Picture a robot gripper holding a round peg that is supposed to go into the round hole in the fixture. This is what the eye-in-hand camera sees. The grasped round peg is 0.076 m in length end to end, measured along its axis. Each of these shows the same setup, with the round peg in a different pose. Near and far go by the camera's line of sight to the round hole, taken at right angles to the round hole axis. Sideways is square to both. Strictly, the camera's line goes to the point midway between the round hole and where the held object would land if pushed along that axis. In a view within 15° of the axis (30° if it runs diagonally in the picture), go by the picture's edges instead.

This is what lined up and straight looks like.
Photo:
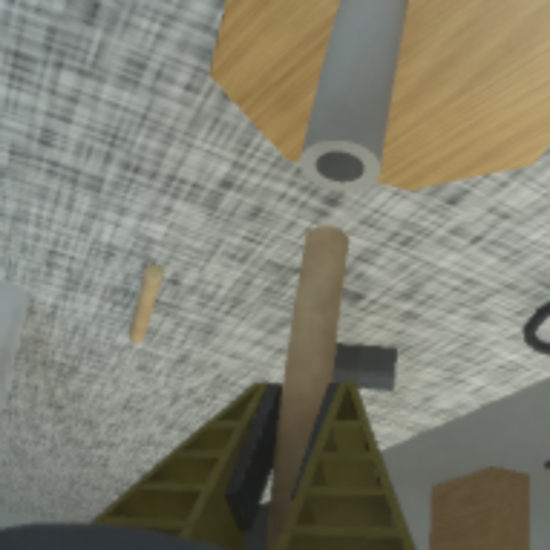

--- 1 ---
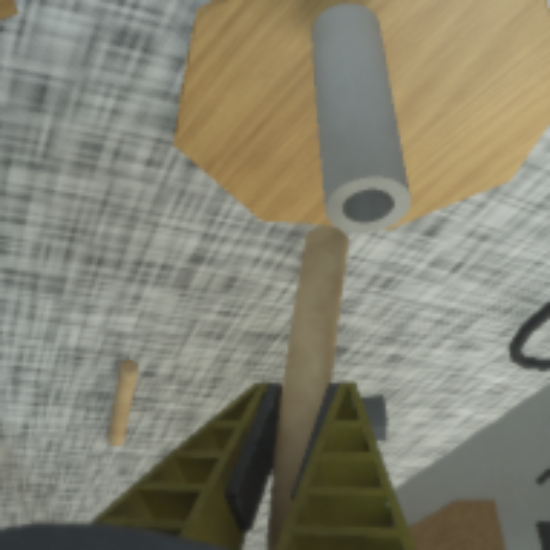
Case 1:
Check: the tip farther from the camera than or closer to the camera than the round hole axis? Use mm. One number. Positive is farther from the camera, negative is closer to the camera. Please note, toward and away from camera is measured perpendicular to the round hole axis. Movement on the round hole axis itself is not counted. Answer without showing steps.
2

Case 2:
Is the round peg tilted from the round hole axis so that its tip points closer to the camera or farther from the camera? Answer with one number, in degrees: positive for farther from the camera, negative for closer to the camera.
-3

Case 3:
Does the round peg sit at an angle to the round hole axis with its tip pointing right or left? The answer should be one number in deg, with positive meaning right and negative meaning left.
13
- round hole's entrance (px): (368, 206)

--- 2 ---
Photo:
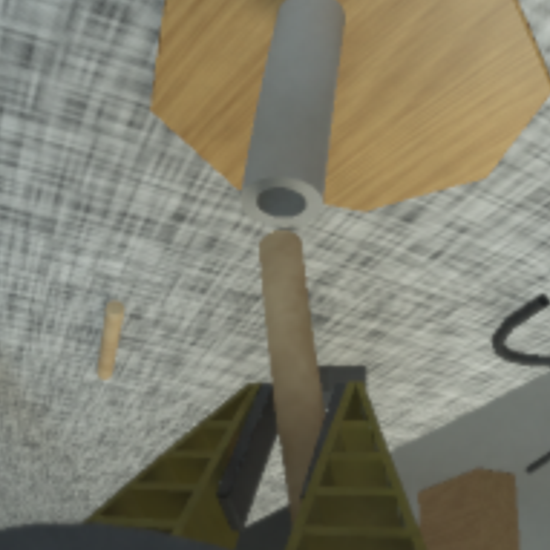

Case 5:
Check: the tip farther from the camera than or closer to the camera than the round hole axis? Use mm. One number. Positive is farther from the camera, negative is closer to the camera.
2

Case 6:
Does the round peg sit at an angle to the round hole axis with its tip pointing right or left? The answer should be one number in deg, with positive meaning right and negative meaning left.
-10
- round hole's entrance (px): (281, 203)
